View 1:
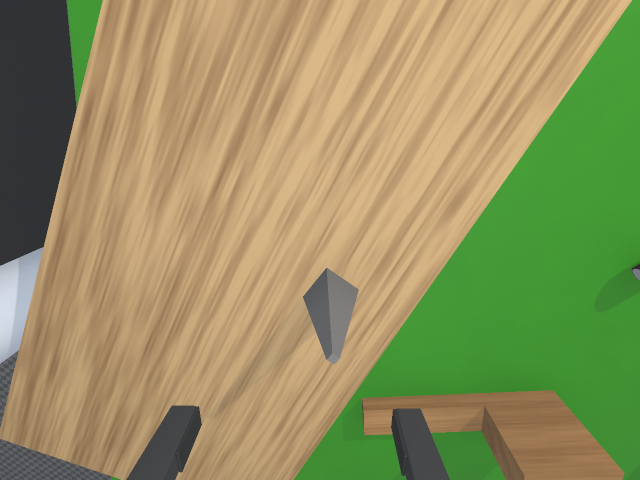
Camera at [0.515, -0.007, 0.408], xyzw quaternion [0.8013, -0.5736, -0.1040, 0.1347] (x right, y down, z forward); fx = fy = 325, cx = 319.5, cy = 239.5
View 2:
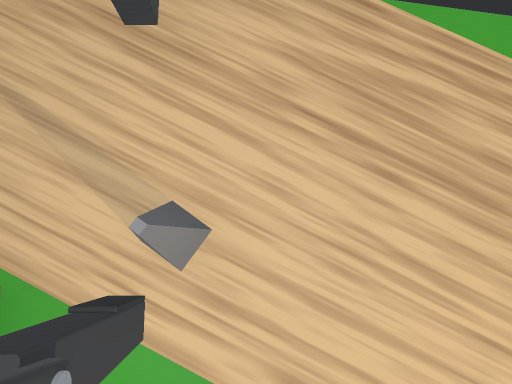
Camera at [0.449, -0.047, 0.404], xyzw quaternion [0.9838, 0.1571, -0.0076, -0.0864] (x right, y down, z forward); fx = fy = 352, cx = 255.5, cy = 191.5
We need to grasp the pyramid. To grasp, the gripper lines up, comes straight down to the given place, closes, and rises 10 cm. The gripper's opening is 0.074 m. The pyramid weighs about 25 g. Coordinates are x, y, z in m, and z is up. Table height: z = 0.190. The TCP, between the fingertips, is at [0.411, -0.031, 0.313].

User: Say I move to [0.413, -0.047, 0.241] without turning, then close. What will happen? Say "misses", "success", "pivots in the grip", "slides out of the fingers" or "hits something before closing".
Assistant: slides out of the fingers
